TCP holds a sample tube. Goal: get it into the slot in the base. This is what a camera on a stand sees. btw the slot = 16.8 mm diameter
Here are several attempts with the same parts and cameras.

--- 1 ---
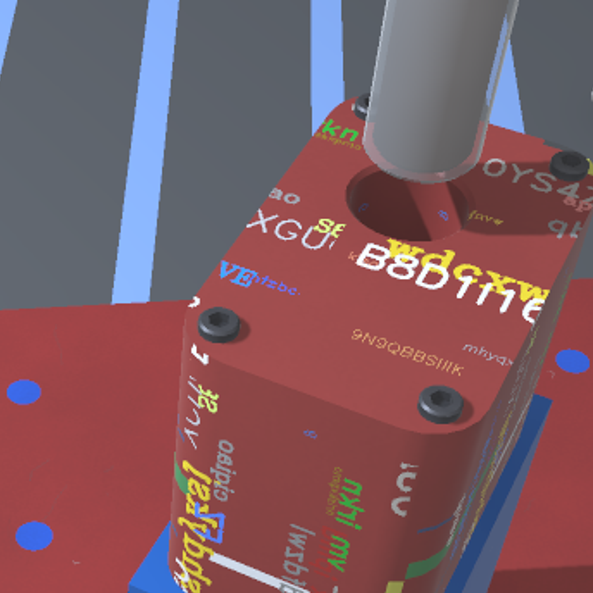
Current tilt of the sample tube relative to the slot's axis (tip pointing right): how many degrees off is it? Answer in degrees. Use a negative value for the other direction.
0
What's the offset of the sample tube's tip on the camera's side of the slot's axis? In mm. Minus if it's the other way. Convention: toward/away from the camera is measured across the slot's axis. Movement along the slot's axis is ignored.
0.0
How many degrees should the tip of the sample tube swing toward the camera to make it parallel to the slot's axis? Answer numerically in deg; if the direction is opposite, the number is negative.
0
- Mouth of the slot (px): (410, 199)
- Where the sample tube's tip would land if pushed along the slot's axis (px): (410, 199)
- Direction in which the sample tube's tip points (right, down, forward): [0.01, 0.64, 0.77]
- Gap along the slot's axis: 8.4 mm

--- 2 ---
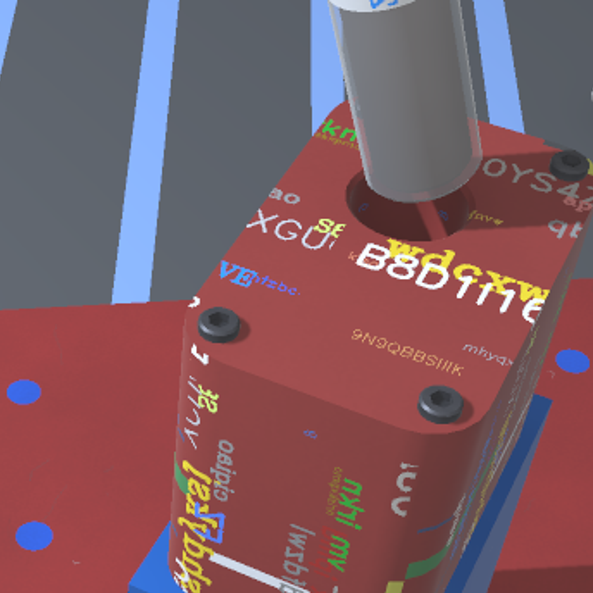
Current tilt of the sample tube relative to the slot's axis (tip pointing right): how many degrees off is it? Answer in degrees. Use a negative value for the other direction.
18
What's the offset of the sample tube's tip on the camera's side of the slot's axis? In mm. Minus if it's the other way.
-1.5
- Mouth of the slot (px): (410, 199)
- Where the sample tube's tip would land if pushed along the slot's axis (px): (418, 194)
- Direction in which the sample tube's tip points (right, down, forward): [0.31, 0.65, 0.70]
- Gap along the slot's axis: 4.4 mm

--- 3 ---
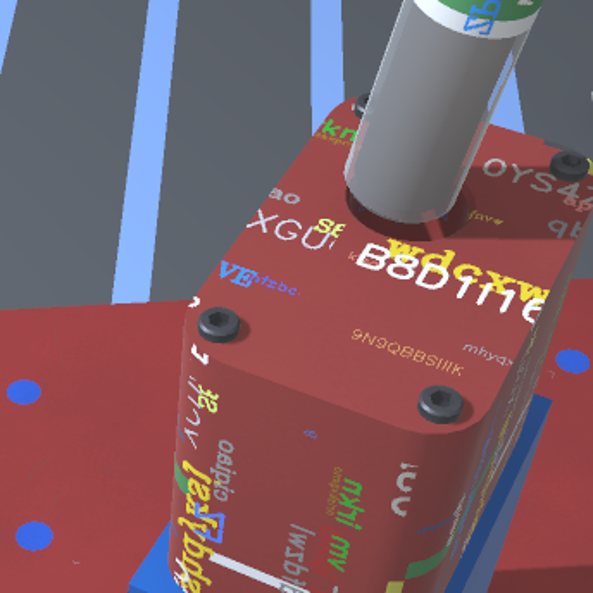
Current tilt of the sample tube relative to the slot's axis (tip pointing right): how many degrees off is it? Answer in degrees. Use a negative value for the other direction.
-8
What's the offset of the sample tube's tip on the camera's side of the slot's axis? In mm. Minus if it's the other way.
1.0
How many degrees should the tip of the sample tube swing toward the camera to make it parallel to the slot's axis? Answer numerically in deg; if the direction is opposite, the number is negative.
0
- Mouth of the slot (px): (410, 199)
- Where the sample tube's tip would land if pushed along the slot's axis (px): (395, 202)
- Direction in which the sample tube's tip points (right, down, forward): [-0.14, 0.60, 0.79]
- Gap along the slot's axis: 2.4 mm

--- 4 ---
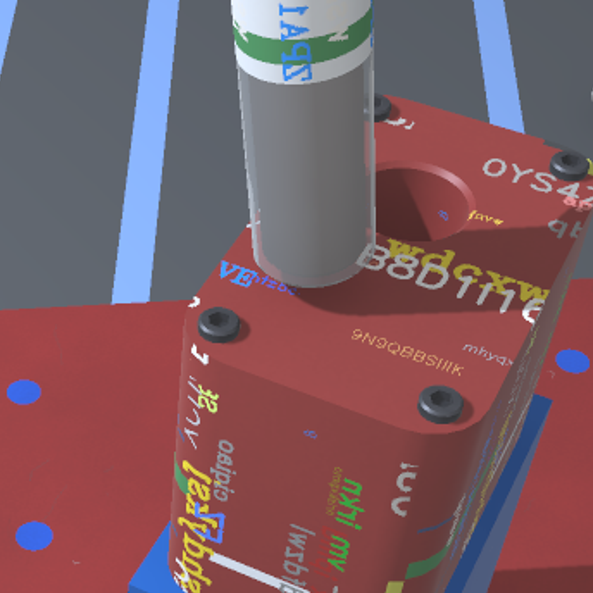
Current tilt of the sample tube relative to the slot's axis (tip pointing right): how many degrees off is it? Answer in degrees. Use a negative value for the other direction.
9
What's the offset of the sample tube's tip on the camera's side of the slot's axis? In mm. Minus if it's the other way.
19.4
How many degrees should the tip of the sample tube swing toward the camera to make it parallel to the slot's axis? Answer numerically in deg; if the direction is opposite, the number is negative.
-1
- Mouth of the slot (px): (410, 199)
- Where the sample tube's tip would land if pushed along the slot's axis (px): (311, 275)
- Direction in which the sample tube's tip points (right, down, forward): [0.16, 0.68, 0.72]
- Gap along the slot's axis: 3.9 mm

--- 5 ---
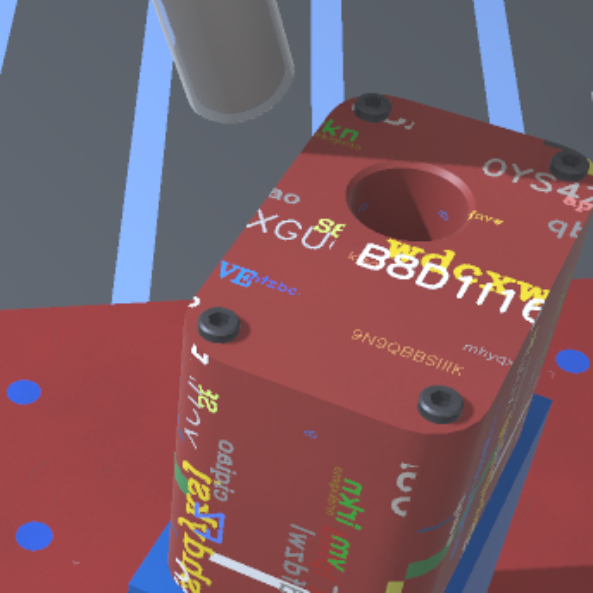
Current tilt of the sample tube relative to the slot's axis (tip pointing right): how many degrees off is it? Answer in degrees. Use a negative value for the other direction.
17
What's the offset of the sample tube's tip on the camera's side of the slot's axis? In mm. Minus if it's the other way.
-14.5
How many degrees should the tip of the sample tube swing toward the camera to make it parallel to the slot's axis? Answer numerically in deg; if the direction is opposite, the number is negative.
12
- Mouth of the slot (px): (410, 199)
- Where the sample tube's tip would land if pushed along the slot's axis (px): (238, 119)
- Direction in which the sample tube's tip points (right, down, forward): [0.32, 0.50, 0.81]
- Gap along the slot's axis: 5.8 mm

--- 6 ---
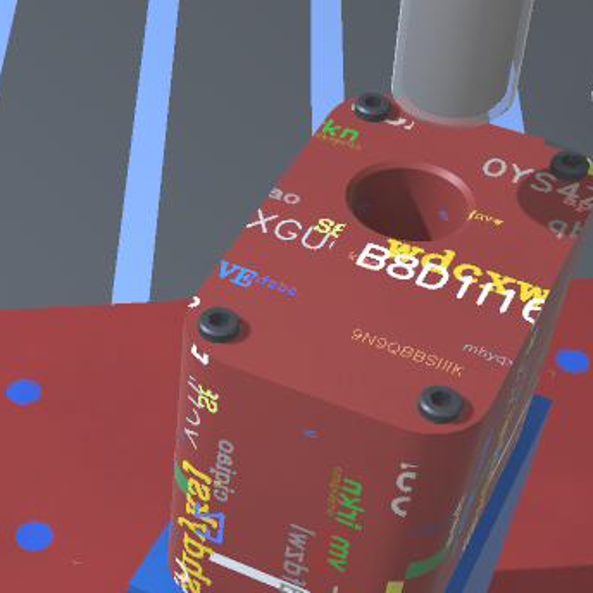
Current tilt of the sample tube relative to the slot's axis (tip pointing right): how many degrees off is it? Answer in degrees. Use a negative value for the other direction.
3
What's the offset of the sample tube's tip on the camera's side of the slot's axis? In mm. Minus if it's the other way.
0.2
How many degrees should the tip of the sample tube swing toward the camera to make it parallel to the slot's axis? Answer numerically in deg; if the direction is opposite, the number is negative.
0
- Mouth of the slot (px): (410, 199)
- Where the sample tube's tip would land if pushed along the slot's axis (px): (428, 203)
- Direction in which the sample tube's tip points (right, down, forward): [0.06, 0.66, 0.75]
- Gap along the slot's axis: 17.7 mm
